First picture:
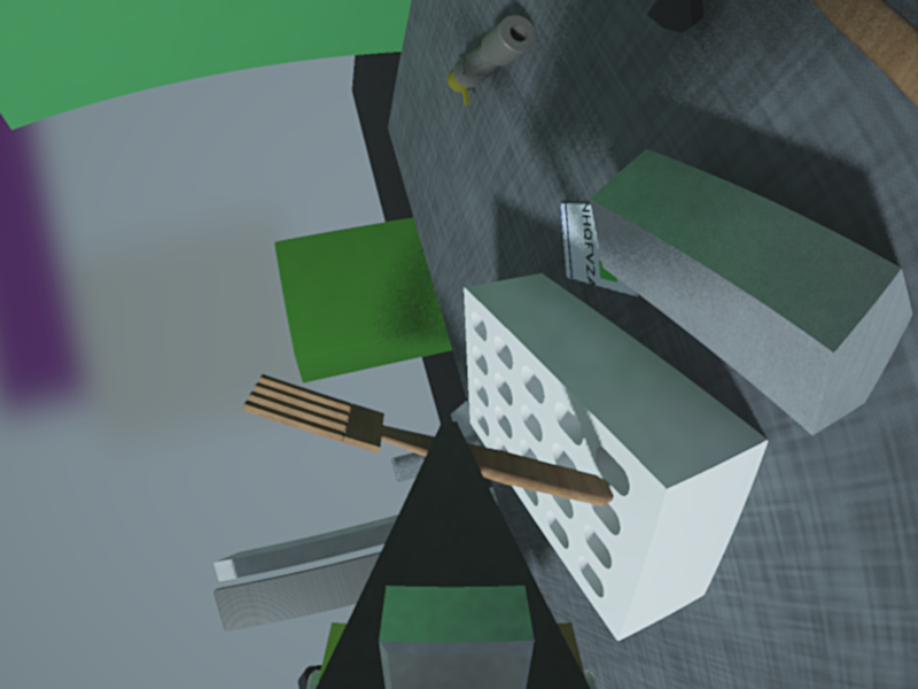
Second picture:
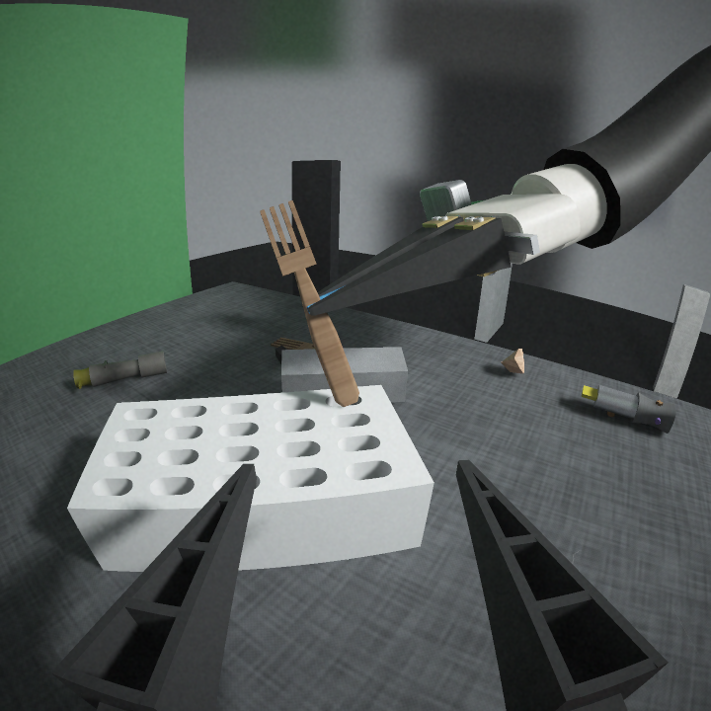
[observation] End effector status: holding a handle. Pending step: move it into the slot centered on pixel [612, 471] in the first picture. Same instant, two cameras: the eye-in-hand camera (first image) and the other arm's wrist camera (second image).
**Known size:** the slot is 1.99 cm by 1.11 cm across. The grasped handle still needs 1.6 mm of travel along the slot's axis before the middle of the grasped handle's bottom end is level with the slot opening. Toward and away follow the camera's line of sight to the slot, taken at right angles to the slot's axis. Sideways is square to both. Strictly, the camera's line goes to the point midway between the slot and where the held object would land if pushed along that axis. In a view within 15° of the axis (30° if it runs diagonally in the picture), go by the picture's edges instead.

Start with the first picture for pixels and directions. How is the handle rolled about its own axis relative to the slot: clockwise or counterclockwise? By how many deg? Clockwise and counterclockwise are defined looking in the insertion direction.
3° counterclockwise
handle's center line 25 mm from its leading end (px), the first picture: (540, 476)
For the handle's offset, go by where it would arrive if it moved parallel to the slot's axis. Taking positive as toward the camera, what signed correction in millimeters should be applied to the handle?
+4 mm
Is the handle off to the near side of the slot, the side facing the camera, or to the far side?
far
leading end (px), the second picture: (350, 404)
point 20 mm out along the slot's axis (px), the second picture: (344, 367)
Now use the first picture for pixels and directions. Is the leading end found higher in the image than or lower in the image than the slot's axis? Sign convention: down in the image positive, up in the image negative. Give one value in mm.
+6
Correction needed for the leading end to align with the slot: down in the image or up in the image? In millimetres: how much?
6 mm up
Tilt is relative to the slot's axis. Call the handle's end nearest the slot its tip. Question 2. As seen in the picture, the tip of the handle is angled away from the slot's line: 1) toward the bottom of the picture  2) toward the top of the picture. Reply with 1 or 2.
1
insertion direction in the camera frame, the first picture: [0.94, -0.20, 0.28]
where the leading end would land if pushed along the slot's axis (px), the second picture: (350, 406)
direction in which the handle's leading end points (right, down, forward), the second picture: [0.35, 0.93, 0.07]
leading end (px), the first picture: (608, 492)
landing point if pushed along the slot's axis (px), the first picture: (612, 490)
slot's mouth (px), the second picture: (343, 400)
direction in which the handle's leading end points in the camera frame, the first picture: [0.93, 0.31, 0.19]
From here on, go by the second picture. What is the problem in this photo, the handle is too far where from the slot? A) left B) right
B
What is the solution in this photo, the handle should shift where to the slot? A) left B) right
A
